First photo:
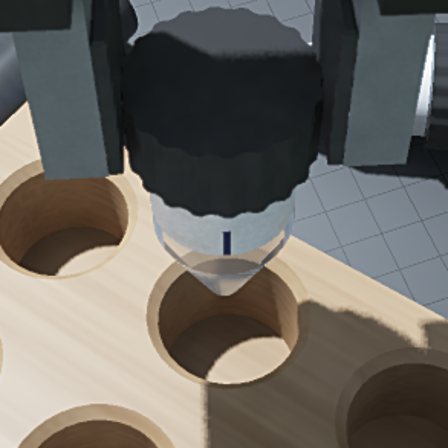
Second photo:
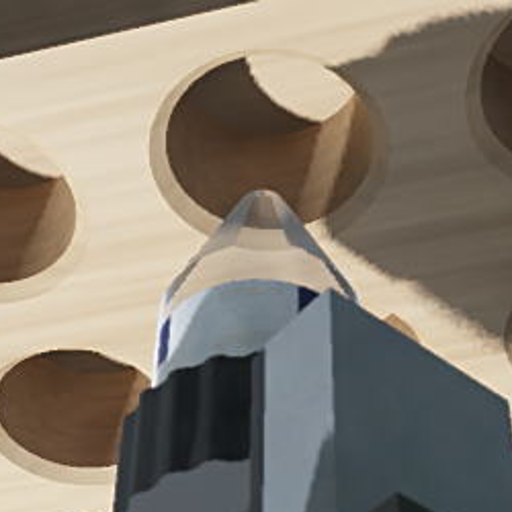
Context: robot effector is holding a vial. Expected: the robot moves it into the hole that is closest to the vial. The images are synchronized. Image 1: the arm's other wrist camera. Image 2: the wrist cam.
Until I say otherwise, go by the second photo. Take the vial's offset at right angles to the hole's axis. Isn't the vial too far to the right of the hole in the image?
No
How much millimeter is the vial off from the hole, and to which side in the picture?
0.8 mm to the left
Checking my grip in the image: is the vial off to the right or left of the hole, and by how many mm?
Left, 0.8 mm
